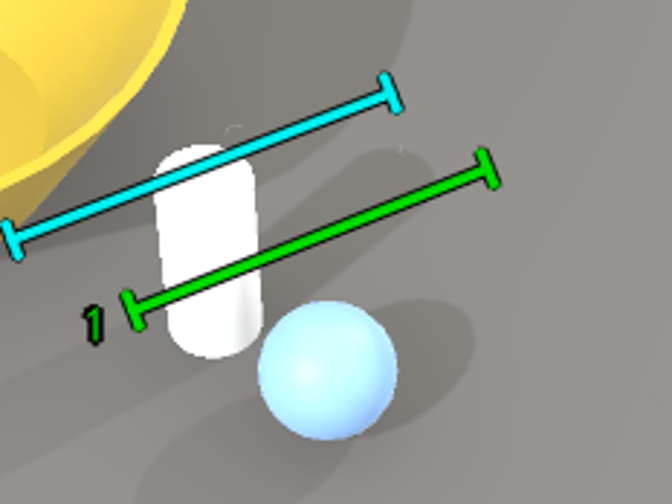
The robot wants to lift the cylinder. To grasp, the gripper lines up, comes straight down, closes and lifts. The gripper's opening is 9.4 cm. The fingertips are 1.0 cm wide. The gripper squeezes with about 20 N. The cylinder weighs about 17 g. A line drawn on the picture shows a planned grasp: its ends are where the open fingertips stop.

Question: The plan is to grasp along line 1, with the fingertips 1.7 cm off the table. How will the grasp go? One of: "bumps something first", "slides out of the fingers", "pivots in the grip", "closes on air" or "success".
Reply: success
